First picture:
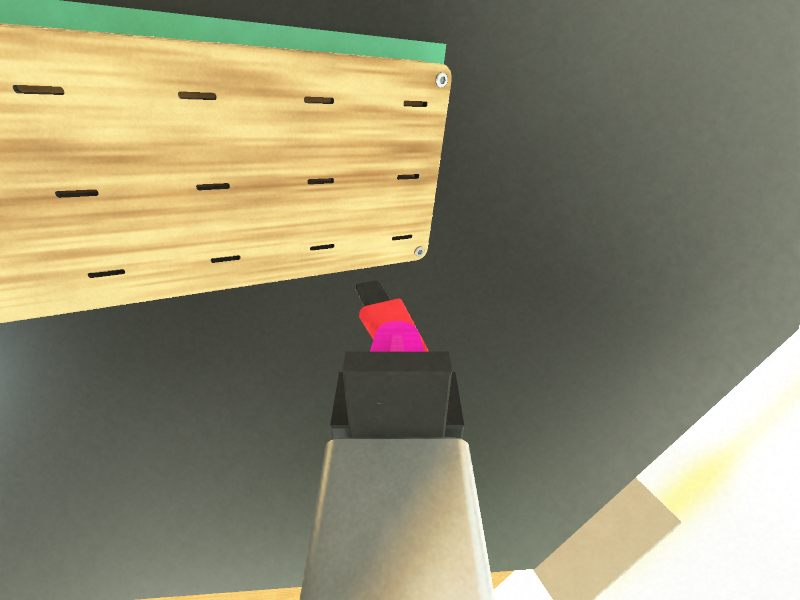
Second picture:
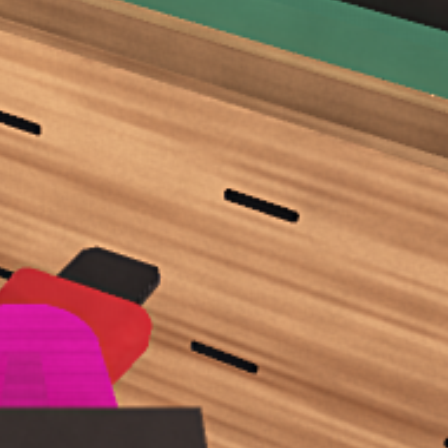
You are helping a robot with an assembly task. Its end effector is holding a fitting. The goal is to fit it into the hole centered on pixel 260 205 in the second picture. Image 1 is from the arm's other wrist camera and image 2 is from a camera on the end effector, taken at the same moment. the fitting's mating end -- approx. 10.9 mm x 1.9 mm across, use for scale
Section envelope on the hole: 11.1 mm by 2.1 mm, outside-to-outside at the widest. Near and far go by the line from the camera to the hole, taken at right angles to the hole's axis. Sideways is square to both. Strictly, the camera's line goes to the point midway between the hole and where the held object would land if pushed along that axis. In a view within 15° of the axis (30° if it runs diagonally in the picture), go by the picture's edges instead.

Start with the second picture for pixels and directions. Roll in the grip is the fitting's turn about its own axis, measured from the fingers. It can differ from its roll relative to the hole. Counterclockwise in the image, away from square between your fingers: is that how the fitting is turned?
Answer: No

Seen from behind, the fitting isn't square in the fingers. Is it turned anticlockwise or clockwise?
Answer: clockwise

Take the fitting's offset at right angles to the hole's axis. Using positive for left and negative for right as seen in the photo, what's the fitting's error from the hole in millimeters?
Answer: +11 mm

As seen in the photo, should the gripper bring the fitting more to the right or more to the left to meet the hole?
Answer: It should bring it more to the right.

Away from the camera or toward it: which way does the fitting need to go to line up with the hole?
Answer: away

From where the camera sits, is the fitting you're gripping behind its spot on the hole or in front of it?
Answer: In front

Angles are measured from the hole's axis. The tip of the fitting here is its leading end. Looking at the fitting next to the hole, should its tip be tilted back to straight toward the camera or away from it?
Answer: Its tip should be tilted back toward the camera.

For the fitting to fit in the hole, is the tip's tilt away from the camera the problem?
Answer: Yes
